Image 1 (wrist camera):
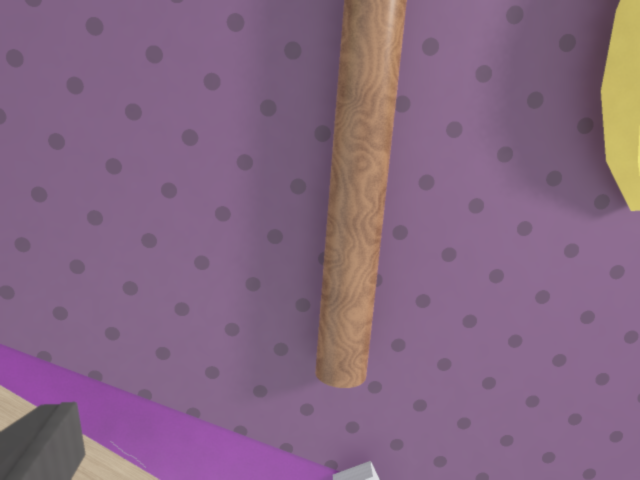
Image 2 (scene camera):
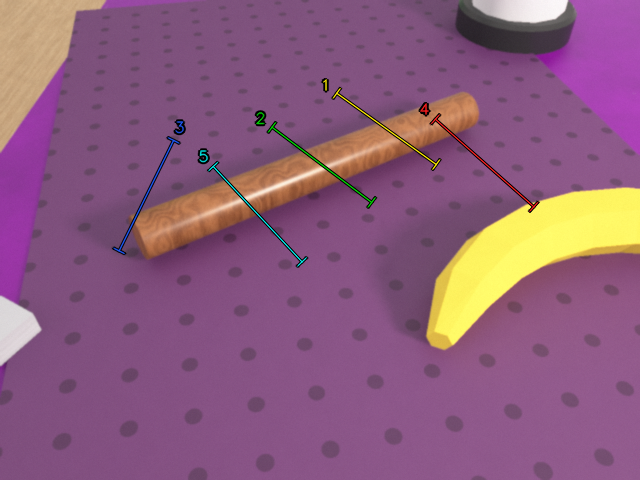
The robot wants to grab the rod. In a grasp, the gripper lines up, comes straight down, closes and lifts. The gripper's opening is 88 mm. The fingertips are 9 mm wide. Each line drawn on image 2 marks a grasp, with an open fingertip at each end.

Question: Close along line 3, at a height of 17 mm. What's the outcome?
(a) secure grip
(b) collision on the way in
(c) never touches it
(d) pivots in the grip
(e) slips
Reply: e
